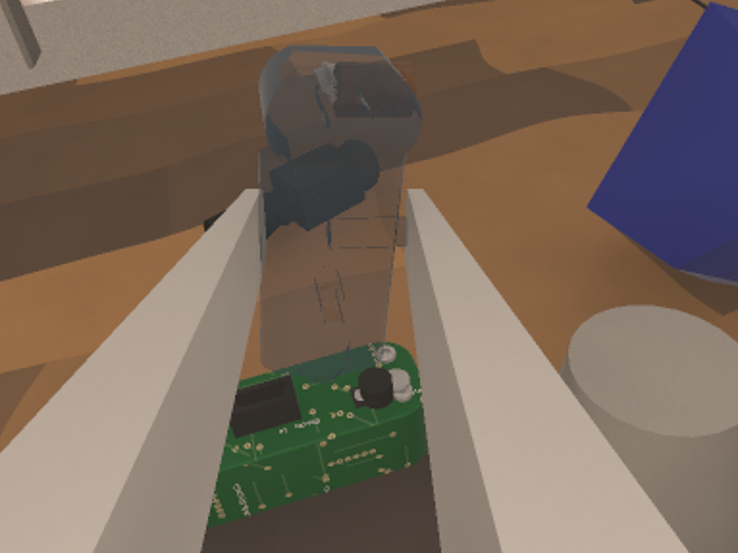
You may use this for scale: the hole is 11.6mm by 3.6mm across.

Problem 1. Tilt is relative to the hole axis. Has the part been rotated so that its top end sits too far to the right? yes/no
yes
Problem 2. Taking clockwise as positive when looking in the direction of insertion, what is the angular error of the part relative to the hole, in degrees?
5°
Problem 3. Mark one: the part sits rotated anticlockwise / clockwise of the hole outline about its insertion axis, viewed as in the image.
clockwise
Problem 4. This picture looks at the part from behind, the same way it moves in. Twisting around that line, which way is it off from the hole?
Clockwise.
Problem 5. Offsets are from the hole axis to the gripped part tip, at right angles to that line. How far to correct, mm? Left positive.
12.8 mm
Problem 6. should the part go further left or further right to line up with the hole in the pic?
further left
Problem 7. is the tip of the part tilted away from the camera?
no
